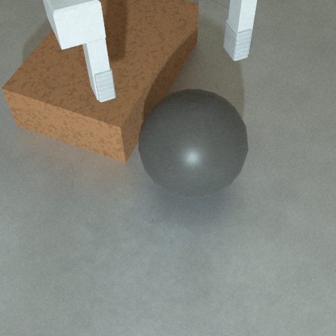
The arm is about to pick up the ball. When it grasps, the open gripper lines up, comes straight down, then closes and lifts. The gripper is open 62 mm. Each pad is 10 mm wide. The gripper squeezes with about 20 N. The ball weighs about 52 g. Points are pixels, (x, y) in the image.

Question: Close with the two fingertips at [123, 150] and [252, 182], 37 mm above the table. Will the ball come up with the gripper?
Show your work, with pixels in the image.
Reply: Way in: clear.
The fingers overlap it by 12 mm from their tips.
They meet a corner or a slope.
That's too steep for friction to hold.
Answer: No
